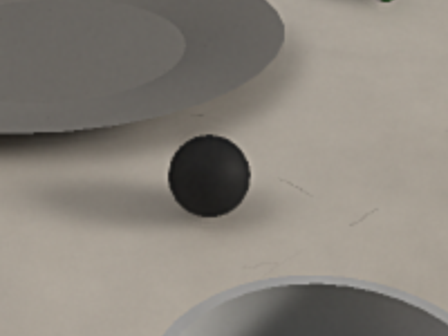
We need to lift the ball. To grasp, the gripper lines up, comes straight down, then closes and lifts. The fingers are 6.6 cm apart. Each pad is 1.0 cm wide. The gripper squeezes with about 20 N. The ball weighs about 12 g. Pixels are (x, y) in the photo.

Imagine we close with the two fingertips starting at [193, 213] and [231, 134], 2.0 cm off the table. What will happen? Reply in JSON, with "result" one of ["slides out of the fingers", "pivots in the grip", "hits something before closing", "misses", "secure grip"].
{"result": "secure grip"}
